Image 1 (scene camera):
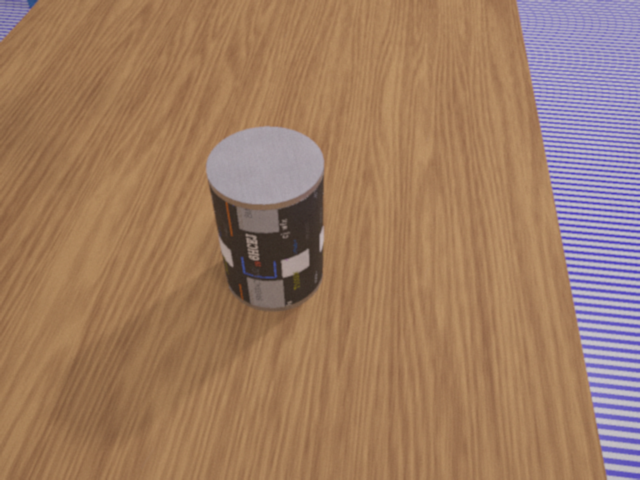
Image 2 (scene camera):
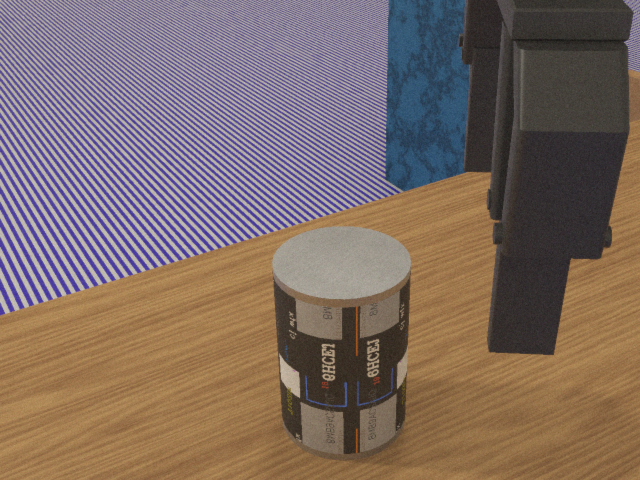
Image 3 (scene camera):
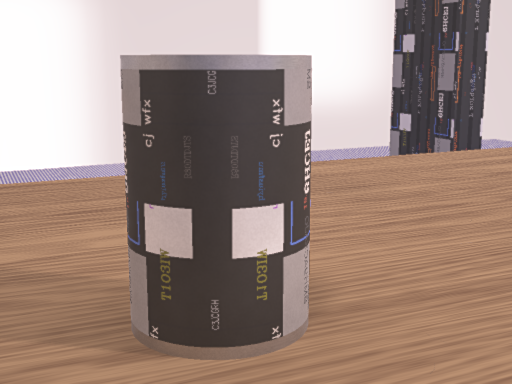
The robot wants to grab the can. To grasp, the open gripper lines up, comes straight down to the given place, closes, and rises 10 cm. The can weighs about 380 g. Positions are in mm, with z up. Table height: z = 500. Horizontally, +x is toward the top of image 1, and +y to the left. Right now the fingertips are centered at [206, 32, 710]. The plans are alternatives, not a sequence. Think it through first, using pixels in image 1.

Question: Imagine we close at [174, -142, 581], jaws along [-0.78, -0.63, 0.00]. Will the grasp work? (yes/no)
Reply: Open fingertips: [266, 135] and [352, 207]
Their height above the table: 81 mm
Way in: clear.
The fingers overlap it by 29 mm from their tips.
They meet a corner or a slope.
That's too steep for friction to hold.
Answer: no

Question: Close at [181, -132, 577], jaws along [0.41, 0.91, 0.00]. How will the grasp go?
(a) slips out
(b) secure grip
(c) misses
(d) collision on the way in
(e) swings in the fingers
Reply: Open fingertips: [233, 148] and [356, 186]
Their height above the table: 77 mm
Way in: clear.
The fingers overlap it by 33 mm from their tips.
They meet a corner or a slope.
That's too steep for friction to hold.
Answer: a

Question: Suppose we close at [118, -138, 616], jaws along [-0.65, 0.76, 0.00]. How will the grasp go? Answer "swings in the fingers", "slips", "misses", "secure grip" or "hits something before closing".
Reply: Open fingertips: [229, 226] and [357, 152]
Their height above the table: 116 mm
Way in: clear.
Between the pads: nothing. They close 6 mm short of it.
Answer: misses

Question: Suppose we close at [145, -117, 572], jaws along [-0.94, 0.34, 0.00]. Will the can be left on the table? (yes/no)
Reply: Open fingertips: [238, 259] and [295, 163]
Their height above the table: 72 mm
Way in: clear.
The fingers overlap it by 38 mm from their tips.
Width at the pads: 73 mm
Once gripped, the pads press on it head-on.
Weight: about 380 g
Center of mass: [270, 222], 1 mm horizontally from the middle of where it's gripped
The pads can hold that.
Answer: no

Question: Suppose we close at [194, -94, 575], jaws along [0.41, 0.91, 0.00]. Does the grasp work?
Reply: Open fingertips: [184, 139] and [301, 175]
Their height above the table: 75 mm
Way in: a finger hits the can at [295, 142].
Answer: No

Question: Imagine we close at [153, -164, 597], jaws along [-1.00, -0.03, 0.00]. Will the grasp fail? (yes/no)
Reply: Open fingertips: [335, 125] and [343, 225]
Their height above the table: 97 mm
Way in: clear.
Between the pads: nothing. They close 2 mm to the side of it.
Answer: yes

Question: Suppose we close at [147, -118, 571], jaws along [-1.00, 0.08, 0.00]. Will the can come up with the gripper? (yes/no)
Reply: Open fingertips: [260, 261] and [280, 159]
Their height above the table: 71 mm
Way in: clear.
The fingers overlap it by 39 mm from their tips.
Width at the pads: 73 mm
Once gripped, the pads press on it head-on.
Weight: about 380 g
Center of mass: [270, 222], 2 mm horizontally from the middle of where it's gripped
The pads can hold that.
Answer: yes
